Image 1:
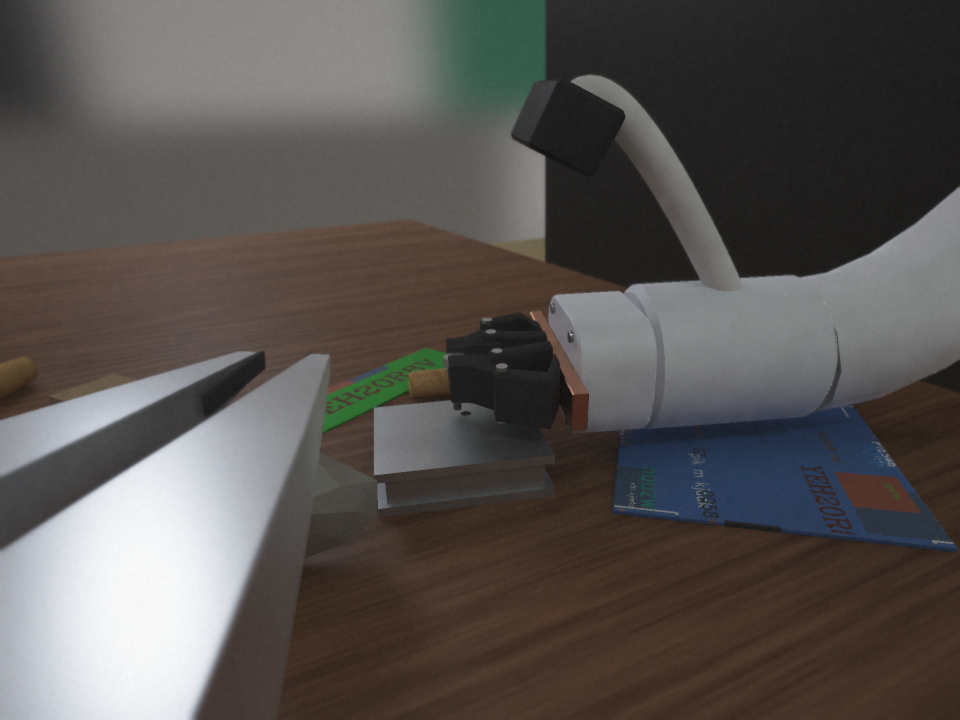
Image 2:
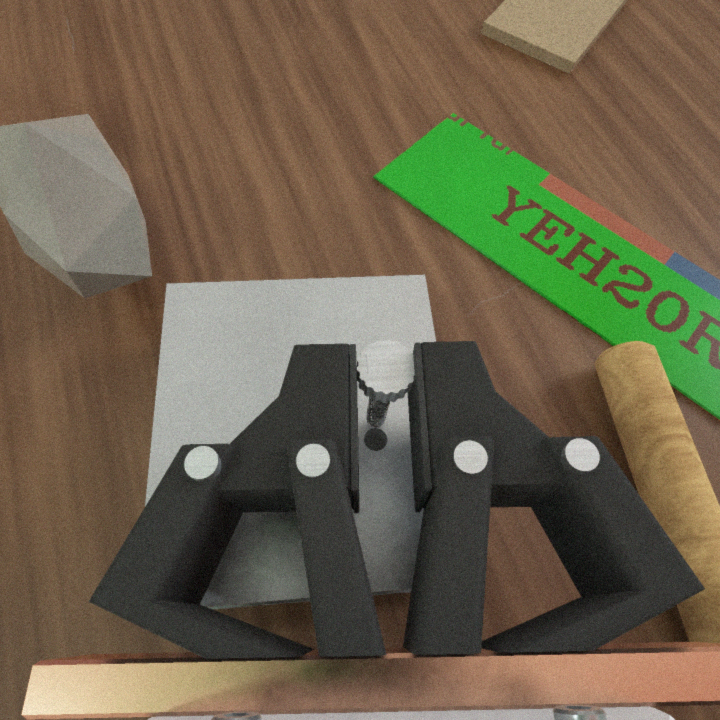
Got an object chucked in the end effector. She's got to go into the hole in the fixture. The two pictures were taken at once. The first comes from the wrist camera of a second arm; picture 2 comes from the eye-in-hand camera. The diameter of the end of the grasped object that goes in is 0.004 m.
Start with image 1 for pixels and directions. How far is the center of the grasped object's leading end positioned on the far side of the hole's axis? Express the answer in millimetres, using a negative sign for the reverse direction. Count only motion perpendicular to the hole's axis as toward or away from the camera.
-0.3
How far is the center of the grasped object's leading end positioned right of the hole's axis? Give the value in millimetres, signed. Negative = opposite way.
-3.6
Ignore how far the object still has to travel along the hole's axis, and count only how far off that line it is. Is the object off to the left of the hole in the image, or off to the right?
It's off to the left.
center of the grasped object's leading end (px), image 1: (457, 408)
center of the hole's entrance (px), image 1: (465, 413)
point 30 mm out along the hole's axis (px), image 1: (462, 348)
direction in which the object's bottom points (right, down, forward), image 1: [0.03, 0.93, 0.35]
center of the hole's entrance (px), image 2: (375, 439)
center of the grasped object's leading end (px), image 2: (375, 418)
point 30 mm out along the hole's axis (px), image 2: (392, 378)
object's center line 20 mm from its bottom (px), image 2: (384, 376)
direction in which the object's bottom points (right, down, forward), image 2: [-0.05, 0.45, 0.89]
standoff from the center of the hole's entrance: 2.5 mm
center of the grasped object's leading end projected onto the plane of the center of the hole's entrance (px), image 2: (374, 422)
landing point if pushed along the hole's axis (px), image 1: (457, 414)
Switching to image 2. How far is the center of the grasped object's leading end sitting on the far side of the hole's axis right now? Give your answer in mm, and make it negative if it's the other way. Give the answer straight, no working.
3.4
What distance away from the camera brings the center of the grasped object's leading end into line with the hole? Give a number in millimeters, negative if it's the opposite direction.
-3.4
